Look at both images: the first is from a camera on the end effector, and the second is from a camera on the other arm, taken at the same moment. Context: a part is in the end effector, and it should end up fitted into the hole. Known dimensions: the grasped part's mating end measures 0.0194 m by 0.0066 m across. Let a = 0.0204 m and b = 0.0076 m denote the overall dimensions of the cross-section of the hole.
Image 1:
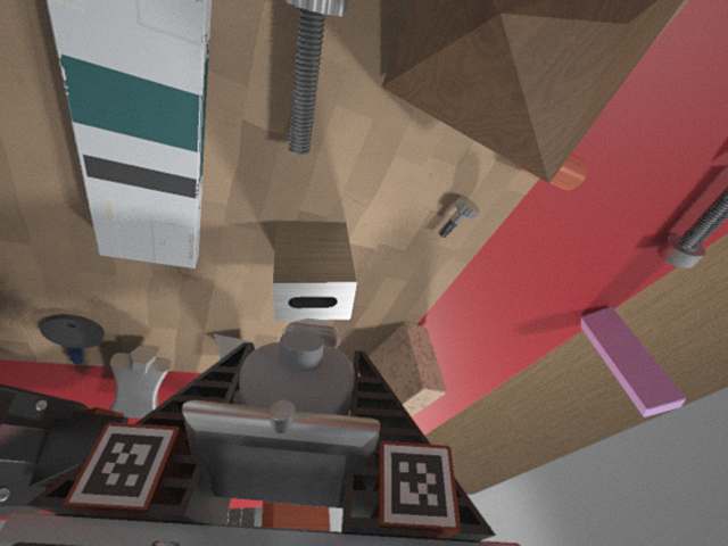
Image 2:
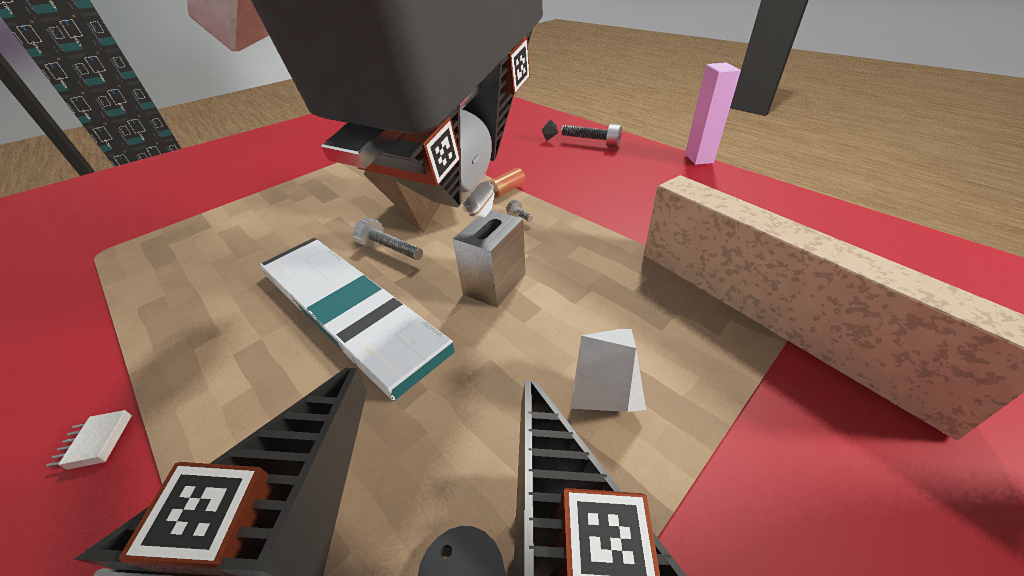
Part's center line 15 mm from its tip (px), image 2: [473, 188]
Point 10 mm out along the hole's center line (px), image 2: [486, 212]
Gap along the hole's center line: 10 mm
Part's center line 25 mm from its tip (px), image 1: [303, 368]
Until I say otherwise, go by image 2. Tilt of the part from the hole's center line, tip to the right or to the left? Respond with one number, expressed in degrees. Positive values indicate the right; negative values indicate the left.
+19
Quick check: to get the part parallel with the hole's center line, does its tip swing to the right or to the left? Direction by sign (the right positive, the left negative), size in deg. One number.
-19
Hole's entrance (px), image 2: [488, 228]
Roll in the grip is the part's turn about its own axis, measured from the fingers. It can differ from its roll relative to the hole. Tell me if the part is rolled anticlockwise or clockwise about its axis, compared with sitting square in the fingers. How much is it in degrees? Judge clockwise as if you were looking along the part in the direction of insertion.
3° clockwise
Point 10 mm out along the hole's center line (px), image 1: [314, 322]
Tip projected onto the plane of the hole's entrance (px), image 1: [313, 302]
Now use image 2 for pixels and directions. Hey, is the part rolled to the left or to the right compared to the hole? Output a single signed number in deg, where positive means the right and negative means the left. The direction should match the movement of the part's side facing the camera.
0
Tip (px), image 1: [314, 321]
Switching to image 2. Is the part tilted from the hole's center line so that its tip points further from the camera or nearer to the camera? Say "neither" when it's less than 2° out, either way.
neither
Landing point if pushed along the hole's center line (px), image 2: [488, 228]
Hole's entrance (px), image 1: [313, 302]
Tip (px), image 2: [486, 212]
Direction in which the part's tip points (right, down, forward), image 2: [0.38, 0.66, 0.64]
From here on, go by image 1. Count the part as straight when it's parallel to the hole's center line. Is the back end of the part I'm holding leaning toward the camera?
Yes.
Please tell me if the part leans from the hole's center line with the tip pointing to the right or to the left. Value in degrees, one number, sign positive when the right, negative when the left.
+10
